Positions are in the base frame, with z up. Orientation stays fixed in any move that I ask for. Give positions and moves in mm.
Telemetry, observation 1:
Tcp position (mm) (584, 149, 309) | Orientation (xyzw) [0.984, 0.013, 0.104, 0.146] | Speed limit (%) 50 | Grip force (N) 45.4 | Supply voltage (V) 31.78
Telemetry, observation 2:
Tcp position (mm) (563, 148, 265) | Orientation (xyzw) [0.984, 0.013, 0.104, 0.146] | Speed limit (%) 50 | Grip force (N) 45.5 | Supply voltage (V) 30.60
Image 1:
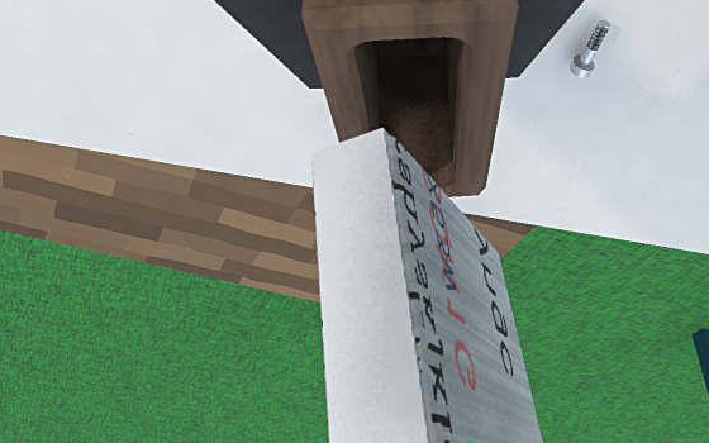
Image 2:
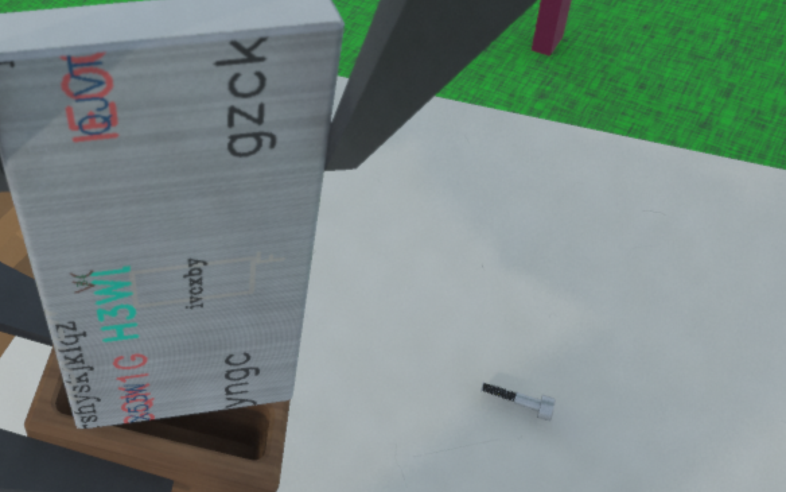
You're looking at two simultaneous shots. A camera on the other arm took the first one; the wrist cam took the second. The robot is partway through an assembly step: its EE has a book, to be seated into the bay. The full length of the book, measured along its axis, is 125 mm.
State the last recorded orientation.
[0.984, 0.013, 0.104, 0.146]
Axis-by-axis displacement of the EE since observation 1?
(-21, -1, -44)
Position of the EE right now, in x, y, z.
(563, 148, 265)
